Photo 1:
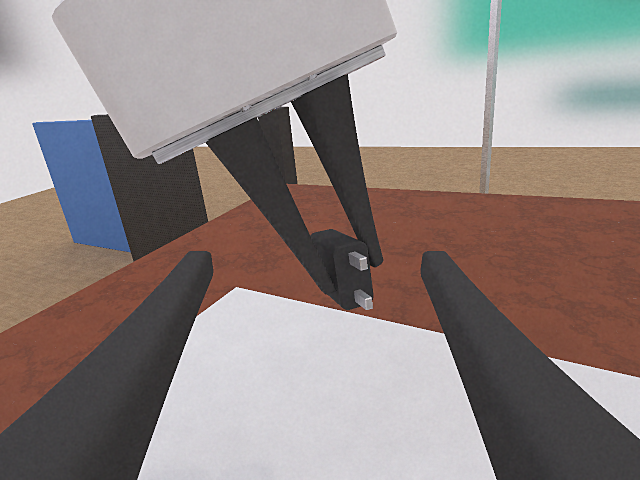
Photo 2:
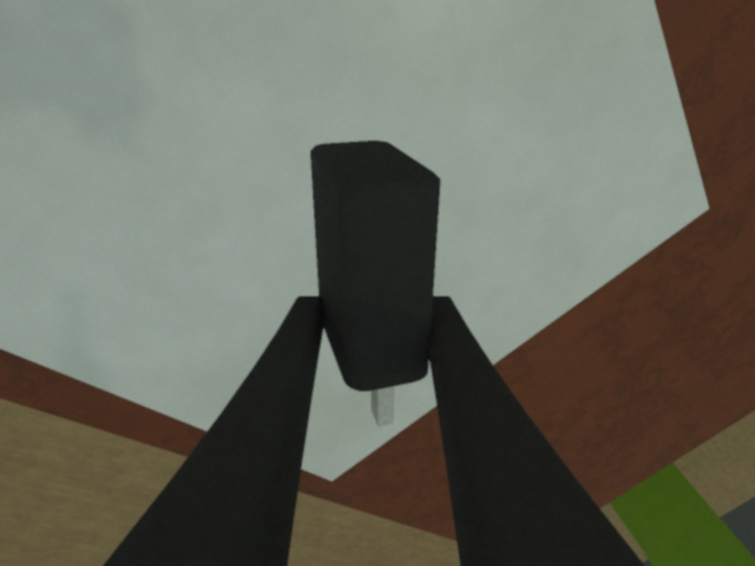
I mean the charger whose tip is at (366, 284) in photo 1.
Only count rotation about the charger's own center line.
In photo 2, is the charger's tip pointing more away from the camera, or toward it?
Away
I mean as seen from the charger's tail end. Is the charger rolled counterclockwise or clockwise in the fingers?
Counterclockwise
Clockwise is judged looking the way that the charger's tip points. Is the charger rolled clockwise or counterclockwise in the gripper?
Counterclockwise
